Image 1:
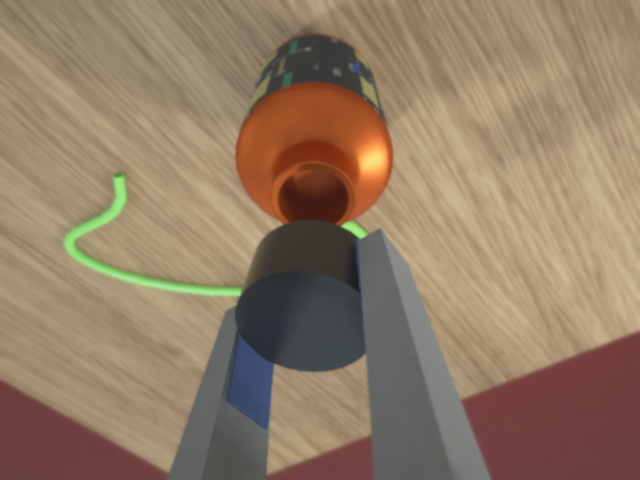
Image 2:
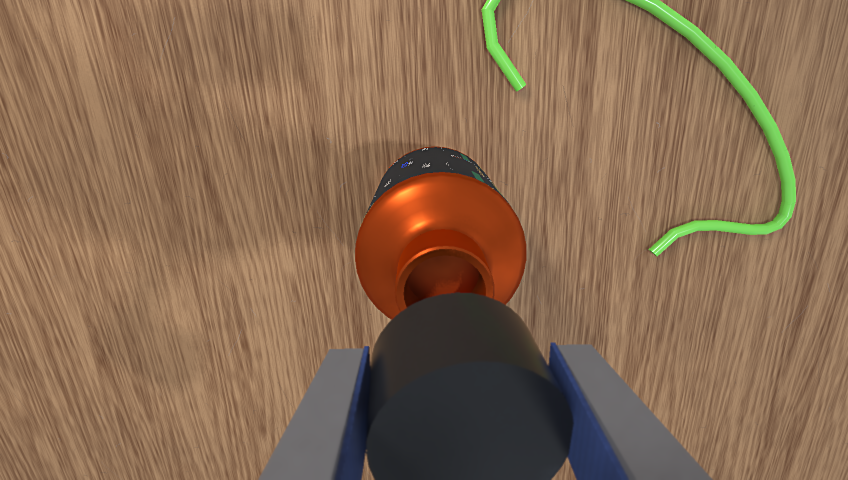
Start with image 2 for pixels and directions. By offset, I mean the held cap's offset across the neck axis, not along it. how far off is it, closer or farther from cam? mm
closer, 2 mm

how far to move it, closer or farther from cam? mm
farther, 2 mm

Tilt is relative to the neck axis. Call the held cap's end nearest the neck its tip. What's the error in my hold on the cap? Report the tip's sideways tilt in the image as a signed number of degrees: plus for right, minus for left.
-4.0°

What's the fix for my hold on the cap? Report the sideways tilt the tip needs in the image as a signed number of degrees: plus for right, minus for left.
4.0°

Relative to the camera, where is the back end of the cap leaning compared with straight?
Away from the camera
